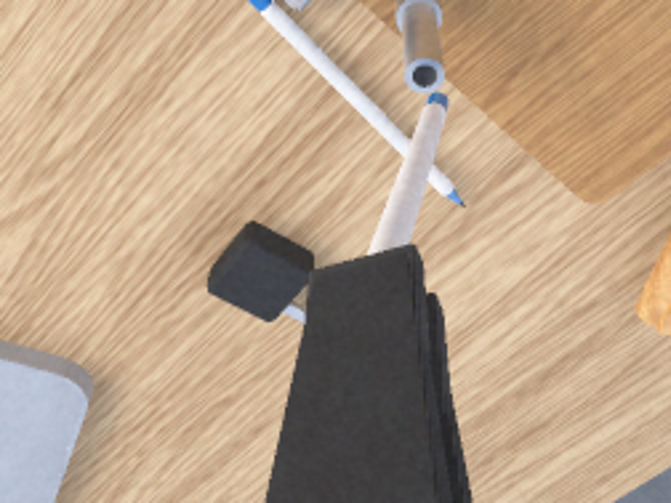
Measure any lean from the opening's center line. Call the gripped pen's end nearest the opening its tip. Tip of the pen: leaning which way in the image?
Right

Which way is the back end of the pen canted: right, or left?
It's canted left.

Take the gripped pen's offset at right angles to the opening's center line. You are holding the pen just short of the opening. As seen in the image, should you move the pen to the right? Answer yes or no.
No

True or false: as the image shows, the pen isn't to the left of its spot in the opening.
True

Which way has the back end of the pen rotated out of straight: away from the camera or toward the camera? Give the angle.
Toward the camera, 17°

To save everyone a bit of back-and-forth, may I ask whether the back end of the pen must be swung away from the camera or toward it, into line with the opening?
Away

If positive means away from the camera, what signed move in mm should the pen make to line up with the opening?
-3.3 mm

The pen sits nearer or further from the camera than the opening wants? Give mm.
Further, 3.3 mm.

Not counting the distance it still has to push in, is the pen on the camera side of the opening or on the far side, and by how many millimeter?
On the far side, 3.3 mm.
